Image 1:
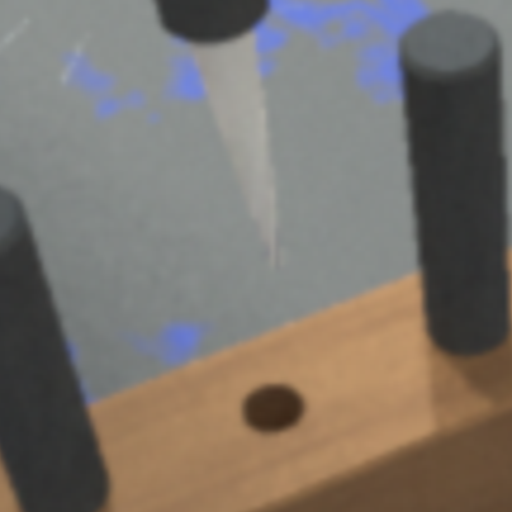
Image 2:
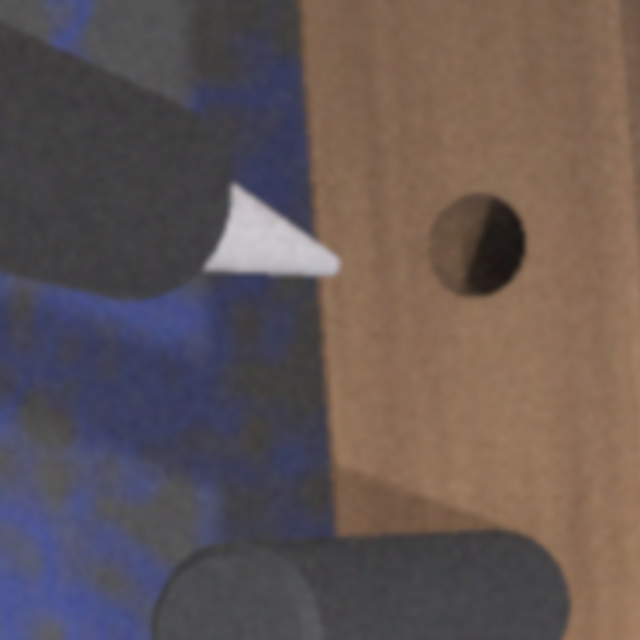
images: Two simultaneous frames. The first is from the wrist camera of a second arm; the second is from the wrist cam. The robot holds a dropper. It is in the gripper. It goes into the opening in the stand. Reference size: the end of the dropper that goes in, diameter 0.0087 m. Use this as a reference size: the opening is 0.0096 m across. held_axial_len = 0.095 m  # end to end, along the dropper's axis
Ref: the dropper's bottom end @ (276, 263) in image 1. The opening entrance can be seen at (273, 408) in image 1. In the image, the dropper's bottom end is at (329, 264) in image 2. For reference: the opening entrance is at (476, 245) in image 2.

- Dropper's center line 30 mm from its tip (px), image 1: (232, 81)
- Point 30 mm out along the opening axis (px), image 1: (245, 267)
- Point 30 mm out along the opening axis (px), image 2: (343, 213)
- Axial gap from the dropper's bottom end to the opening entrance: 30.0 mm
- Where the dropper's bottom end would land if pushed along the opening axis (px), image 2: (464, 290)
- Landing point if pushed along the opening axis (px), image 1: (301, 405)

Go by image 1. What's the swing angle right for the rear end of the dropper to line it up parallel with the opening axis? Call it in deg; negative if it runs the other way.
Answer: 3

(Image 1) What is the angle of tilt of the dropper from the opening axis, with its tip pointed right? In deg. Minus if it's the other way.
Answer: 3

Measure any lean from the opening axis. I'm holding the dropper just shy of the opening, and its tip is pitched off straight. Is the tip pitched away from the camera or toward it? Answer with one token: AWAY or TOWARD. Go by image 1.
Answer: TOWARD

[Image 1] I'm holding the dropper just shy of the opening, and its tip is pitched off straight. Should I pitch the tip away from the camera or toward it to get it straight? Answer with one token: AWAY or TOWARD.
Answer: AWAY
